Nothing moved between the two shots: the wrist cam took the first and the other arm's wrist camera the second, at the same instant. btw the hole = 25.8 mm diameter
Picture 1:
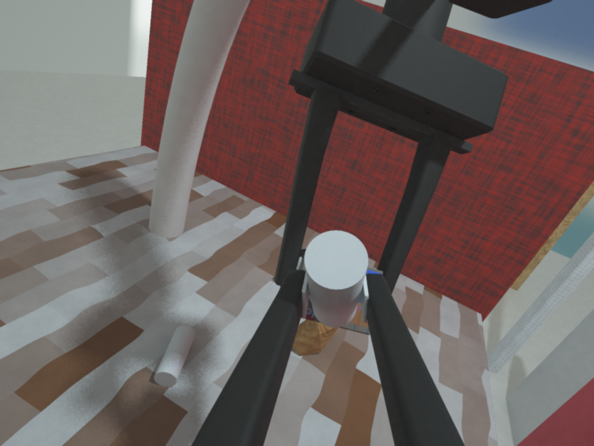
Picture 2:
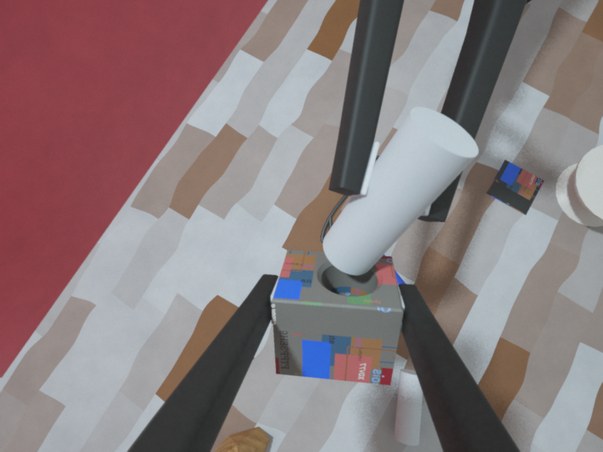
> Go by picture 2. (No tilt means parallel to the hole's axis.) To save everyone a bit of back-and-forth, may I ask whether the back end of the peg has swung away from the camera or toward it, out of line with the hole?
Toward
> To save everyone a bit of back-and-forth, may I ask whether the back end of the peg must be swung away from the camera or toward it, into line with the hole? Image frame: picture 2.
Away
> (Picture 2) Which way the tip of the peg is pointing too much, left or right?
It points too much to the left.
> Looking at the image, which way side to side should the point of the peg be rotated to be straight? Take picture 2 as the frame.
Right
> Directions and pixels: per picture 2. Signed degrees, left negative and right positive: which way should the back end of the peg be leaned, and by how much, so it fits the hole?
-24°
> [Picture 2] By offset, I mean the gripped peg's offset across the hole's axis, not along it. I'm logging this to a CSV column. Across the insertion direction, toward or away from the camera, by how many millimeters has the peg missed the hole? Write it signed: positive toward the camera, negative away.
-6.7
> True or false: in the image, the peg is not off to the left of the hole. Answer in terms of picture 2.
False
